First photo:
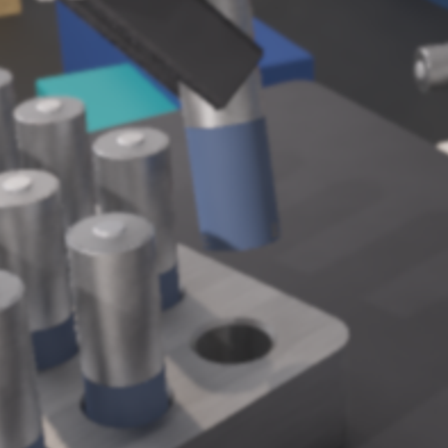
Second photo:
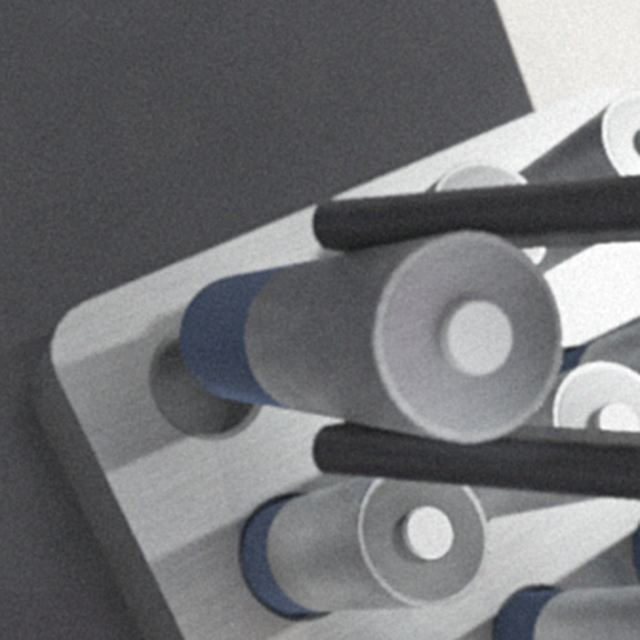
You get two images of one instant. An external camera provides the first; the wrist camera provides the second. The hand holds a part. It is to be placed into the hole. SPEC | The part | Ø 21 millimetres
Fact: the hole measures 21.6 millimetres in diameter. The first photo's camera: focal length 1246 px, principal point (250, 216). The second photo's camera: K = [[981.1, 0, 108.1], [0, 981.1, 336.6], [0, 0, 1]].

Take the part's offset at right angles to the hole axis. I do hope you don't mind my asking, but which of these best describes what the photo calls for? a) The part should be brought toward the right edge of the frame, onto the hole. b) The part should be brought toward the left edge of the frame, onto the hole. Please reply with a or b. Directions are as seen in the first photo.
b

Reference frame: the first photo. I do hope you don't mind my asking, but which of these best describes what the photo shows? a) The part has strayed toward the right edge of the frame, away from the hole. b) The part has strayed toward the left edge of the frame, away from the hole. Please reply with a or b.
a

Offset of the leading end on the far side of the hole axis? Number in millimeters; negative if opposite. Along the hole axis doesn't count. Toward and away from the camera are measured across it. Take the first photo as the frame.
1.0

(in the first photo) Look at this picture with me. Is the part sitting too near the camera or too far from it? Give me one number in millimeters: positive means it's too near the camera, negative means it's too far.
-1.0 mm

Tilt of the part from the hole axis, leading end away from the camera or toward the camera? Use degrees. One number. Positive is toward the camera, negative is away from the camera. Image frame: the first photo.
15

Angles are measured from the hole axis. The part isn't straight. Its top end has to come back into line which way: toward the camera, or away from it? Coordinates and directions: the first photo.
toward

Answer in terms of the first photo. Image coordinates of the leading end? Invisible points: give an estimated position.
(242, 242)

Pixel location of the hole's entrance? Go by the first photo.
(233, 340)

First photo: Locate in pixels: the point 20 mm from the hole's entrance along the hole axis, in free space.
(230, 276)

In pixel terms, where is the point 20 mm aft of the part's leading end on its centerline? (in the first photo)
(231, 168)

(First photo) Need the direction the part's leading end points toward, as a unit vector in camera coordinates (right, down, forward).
[0.13, 0.97, 0.20]

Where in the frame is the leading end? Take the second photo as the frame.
(238, 337)

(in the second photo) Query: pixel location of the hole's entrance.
(208, 380)

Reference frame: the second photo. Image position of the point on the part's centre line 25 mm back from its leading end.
(295, 337)

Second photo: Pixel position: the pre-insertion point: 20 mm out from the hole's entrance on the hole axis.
(240, 353)

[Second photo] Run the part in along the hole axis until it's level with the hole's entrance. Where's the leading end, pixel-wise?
(189, 379)

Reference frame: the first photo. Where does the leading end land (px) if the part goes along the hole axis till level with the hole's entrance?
(246, 337)

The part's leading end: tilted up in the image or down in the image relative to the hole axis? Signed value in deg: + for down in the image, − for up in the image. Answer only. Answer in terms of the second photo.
-16

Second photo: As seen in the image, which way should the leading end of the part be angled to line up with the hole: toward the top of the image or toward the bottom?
bottom
